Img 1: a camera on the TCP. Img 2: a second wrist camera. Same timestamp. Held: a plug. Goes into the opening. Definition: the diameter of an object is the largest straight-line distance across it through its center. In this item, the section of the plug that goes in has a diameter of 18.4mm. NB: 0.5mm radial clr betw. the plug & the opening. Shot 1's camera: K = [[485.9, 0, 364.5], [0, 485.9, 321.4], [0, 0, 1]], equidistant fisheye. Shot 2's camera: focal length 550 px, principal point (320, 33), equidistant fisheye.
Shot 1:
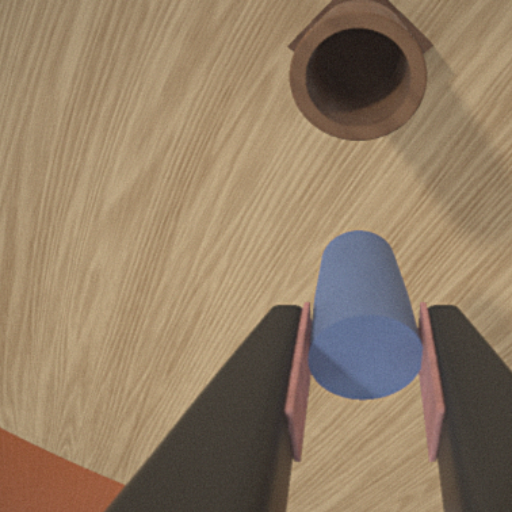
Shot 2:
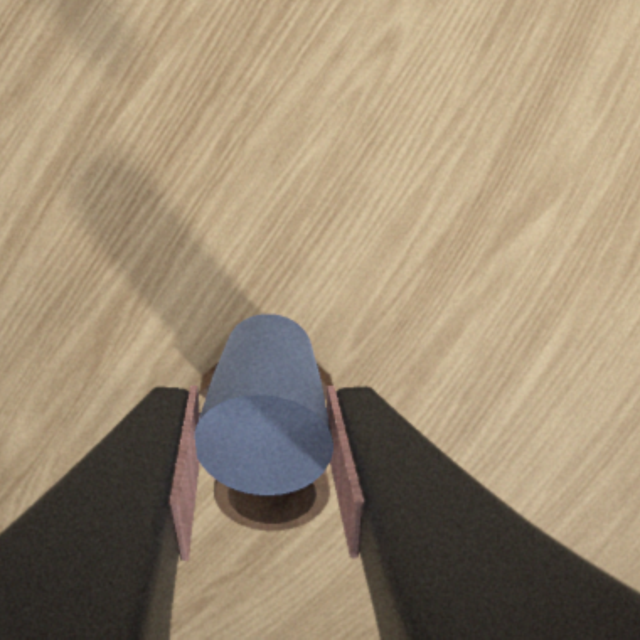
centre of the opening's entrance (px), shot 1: (358, 78)
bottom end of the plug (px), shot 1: (358, 262)
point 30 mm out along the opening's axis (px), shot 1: (354, 126)
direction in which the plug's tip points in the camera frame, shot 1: [-0.05, -0.62, 0.78]
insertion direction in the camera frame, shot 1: [0.00, -0.65, 0.76]
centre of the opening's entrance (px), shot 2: (272, 495)
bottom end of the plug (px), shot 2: (269, 350)
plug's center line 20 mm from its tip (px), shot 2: (265, 407)
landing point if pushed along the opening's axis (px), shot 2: (269, 346)
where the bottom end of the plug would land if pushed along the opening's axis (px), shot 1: (358, 258)

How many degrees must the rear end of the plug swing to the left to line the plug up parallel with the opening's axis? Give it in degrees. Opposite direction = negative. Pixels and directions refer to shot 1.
3

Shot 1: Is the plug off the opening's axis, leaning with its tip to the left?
yes

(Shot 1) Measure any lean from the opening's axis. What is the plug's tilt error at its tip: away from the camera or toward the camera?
The tip is off by 2° away from the camera.

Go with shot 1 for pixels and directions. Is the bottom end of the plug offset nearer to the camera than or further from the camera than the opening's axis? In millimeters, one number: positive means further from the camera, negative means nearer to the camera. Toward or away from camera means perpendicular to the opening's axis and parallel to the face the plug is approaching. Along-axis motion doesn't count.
39.8

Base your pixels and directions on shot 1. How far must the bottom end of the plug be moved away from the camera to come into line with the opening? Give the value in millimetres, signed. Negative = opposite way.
-39.8

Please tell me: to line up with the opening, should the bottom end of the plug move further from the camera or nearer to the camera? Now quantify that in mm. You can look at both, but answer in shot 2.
39.8 mm further

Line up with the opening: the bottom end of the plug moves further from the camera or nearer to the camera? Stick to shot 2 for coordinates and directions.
further
